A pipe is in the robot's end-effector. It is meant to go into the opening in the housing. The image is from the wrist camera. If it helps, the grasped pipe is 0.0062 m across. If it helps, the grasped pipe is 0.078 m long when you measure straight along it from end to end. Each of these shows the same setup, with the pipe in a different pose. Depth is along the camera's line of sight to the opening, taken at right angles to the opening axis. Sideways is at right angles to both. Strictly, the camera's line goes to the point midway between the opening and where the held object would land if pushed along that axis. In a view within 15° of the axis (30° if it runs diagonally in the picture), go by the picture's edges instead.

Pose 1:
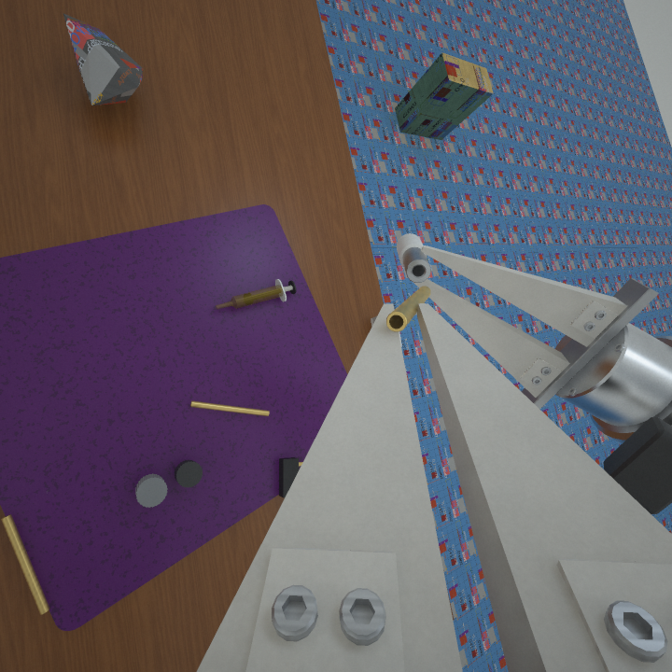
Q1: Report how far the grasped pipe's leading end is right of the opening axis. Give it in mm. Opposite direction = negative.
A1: -0.9
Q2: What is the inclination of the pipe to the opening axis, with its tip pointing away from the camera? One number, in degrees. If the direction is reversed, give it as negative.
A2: 20
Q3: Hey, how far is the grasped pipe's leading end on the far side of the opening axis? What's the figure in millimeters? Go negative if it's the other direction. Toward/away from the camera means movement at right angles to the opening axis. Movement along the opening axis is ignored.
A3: 2.3

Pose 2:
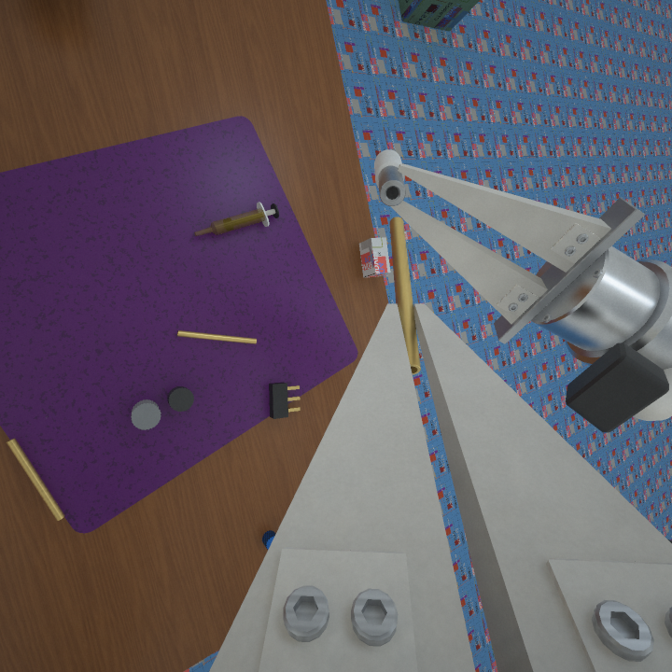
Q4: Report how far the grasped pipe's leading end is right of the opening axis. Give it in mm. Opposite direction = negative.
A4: -0.4
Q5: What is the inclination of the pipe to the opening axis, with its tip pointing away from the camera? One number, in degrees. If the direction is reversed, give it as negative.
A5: -11
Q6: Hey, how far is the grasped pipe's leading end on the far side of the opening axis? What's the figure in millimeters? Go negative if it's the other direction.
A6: 2.0

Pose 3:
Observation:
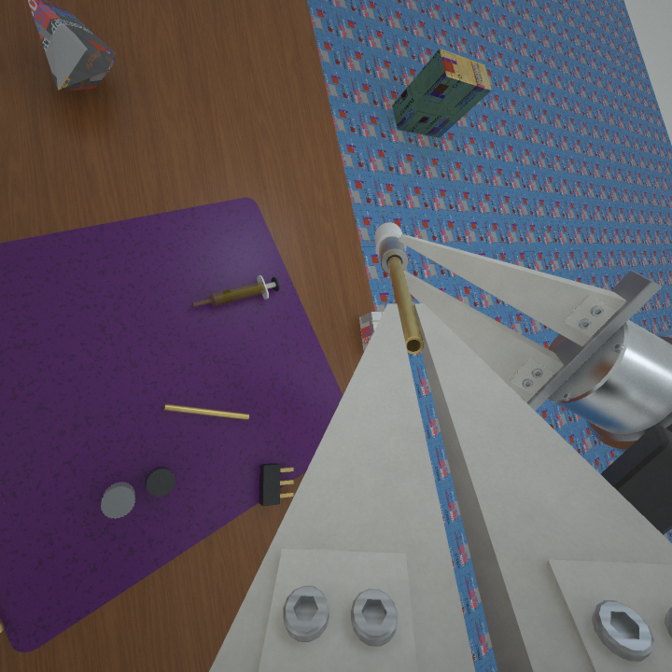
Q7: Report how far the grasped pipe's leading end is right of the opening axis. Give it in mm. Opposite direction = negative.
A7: 0.0
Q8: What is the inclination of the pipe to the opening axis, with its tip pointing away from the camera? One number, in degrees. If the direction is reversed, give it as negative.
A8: 0
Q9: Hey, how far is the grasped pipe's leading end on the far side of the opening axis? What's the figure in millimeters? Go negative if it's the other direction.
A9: 0.0

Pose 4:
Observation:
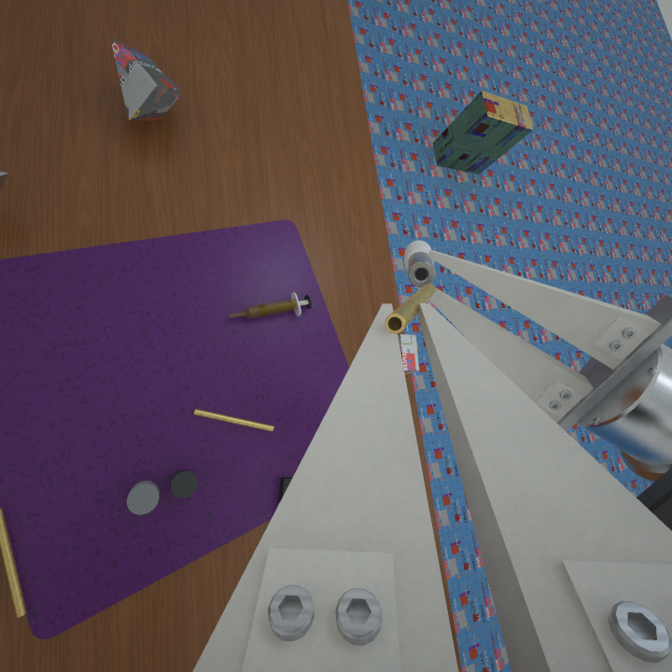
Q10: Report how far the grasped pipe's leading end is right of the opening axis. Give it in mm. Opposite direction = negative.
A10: 2.5
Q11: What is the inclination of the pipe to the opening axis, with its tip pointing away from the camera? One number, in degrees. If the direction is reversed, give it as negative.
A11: 12
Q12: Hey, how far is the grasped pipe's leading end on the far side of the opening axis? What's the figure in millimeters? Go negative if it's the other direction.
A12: 5.9

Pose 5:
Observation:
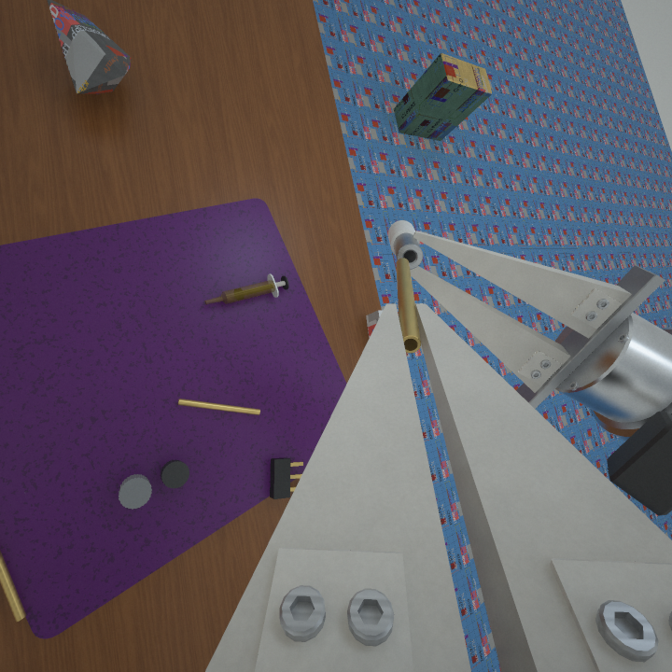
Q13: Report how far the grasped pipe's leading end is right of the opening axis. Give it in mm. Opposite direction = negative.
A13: -4.4
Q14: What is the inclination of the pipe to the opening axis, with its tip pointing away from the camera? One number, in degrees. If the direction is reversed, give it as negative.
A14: 1
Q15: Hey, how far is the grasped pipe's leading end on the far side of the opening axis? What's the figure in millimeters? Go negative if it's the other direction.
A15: -1.8

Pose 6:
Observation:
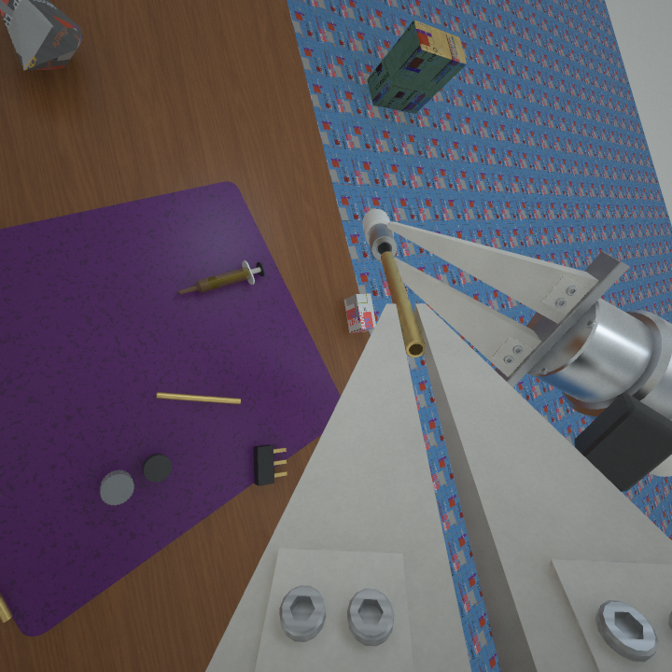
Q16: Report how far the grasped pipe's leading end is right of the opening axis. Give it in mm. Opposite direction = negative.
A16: 0.1
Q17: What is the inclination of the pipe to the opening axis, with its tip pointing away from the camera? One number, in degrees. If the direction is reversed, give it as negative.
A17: 0

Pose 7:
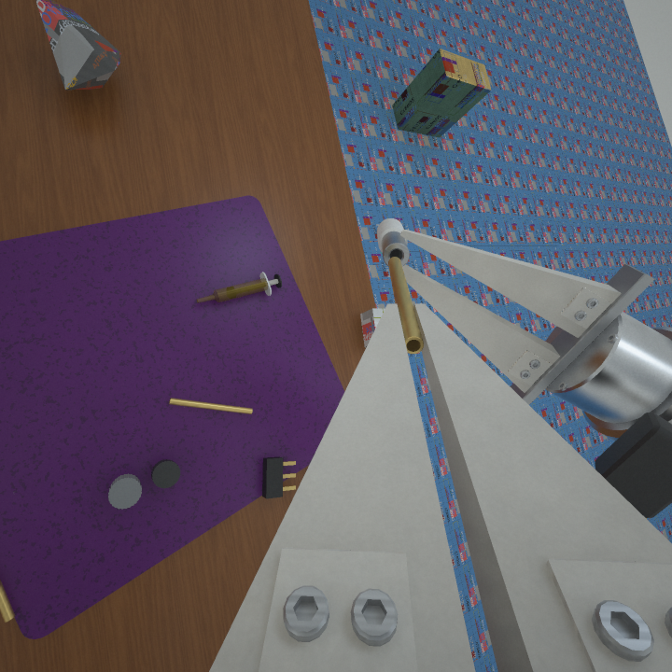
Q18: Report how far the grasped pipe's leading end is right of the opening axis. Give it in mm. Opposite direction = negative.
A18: -1.6
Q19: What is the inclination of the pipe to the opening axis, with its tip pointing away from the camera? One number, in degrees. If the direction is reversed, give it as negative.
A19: 0
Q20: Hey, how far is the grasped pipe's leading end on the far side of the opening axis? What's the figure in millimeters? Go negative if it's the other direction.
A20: 0.4

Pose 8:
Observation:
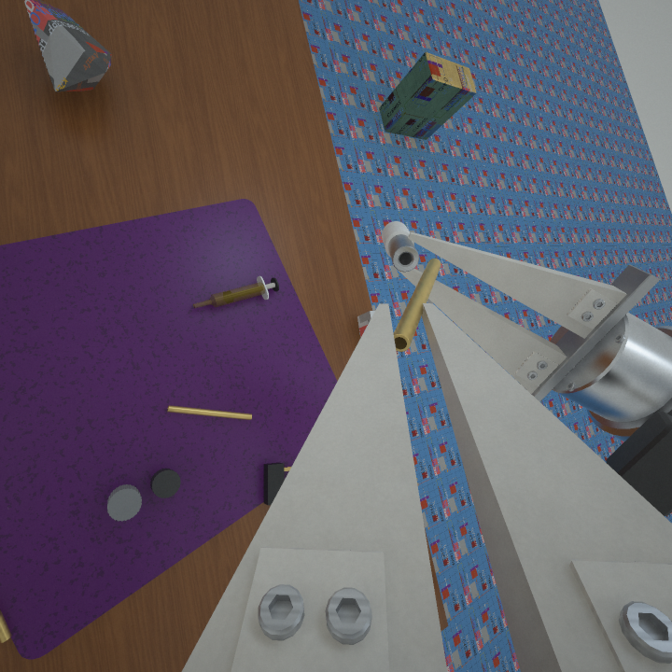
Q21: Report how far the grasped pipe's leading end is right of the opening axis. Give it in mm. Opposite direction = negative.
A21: 10.6
